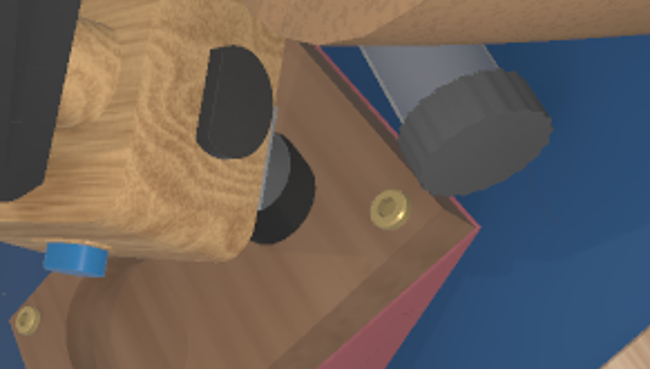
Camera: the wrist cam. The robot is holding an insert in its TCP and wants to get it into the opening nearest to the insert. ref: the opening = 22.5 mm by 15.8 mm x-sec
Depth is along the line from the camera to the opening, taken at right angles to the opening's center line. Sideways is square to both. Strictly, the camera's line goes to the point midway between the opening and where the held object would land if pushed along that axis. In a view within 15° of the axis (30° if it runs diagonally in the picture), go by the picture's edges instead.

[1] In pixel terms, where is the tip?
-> (240, 173)
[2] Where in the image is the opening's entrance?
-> (266, 187)
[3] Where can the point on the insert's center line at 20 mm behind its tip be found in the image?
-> (155, 140)
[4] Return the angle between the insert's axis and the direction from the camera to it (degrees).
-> 43
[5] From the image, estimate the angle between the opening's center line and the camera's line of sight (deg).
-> 45
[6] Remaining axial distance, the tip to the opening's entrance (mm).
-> 9.1 mm
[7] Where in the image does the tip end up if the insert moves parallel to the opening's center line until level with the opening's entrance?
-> (276, 191)
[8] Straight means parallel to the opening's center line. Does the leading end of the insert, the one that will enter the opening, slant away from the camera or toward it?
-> away
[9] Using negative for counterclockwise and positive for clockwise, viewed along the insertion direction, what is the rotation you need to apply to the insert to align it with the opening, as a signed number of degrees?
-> +42°
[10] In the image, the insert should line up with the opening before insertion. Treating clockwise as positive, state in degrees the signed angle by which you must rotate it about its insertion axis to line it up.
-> +42°
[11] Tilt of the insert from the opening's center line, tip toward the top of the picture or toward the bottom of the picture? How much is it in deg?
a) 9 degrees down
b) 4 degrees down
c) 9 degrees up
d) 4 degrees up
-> d
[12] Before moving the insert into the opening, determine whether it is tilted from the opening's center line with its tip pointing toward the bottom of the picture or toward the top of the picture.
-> Up
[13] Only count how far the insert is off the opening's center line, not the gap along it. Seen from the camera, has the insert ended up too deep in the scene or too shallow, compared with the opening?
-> Too shallow
